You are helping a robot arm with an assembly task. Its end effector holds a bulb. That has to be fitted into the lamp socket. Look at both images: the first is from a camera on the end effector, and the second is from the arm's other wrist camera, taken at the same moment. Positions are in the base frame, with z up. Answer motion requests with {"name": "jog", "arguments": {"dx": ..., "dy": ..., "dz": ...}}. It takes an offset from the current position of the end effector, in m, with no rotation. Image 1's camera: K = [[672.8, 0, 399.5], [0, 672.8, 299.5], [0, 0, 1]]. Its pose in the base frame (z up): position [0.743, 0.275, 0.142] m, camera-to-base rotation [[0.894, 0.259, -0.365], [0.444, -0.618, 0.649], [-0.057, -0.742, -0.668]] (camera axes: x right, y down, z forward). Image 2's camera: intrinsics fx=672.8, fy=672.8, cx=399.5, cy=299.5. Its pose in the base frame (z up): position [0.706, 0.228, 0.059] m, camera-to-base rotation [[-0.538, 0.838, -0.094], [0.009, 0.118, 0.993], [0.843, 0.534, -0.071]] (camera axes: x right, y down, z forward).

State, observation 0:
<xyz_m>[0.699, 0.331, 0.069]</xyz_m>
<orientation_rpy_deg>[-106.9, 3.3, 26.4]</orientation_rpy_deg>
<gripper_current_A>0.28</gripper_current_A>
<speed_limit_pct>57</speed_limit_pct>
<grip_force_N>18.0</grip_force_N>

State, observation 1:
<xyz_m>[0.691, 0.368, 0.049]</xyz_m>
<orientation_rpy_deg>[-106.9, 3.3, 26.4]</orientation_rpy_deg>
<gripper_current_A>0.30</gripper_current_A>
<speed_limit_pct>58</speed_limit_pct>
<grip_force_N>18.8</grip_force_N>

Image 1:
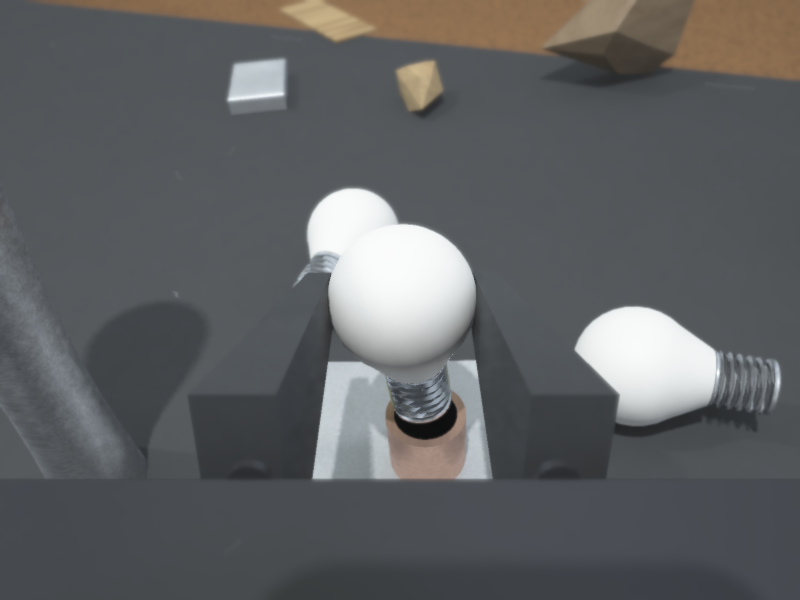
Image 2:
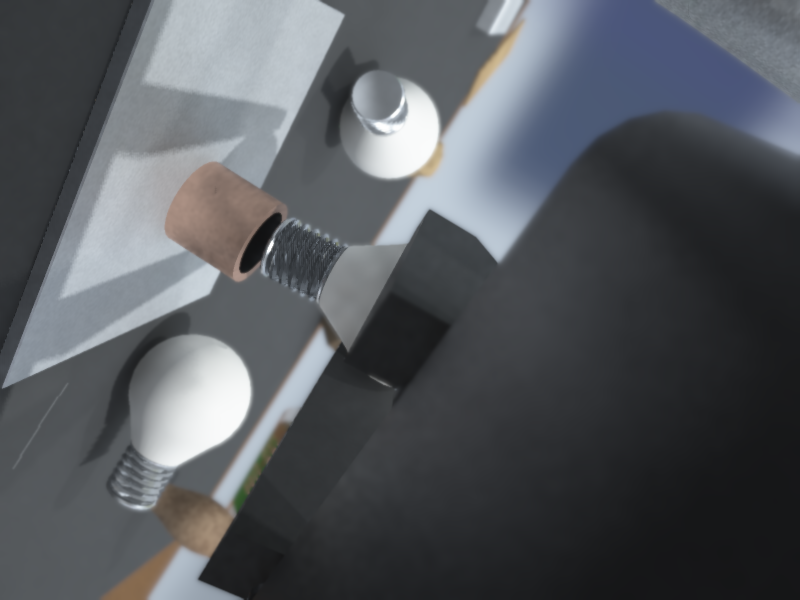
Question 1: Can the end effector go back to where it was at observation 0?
{"name": "jog", "arguments": {"dx": 0.008, "dy": -0.037, "dz": 0.020}}
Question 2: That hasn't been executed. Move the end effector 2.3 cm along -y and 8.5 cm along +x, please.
{"name": "jog", "arguments": {"dx": 0.085, "dy": -0.023, "dz": 0.000}}
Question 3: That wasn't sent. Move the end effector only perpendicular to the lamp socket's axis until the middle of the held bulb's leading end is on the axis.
{"name": "jog", "arguments": {"dx": 0.001, "dy": -0.001, "dz": 0.000}}
